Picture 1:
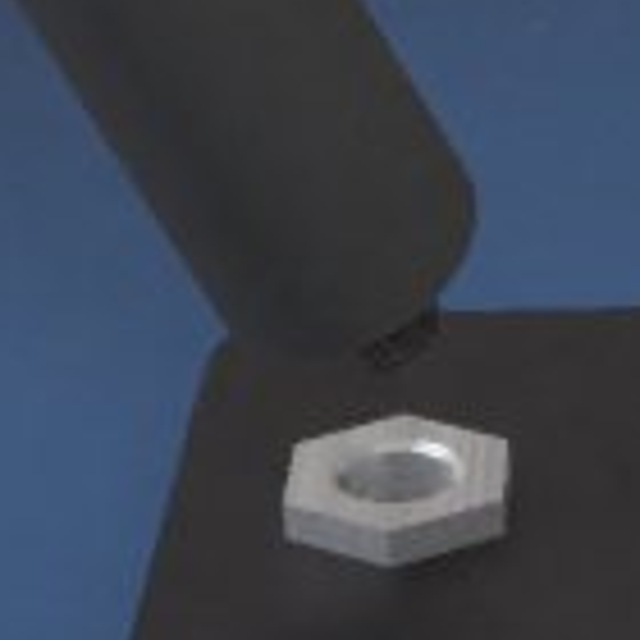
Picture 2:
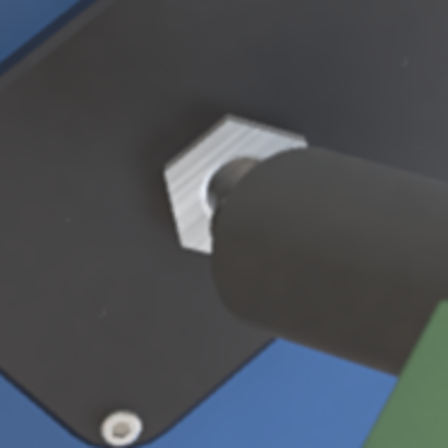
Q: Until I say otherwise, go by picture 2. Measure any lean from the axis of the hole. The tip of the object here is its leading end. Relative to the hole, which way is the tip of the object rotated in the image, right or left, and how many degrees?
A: Left, 31 degrees
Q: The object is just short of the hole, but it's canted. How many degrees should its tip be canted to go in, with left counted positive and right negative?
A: -31°
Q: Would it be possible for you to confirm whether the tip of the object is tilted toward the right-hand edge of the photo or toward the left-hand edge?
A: It is tilted toward the left-hand edge.
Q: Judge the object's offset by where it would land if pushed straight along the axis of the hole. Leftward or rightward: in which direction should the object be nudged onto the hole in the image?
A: Rightward
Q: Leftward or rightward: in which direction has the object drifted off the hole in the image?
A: Leftward
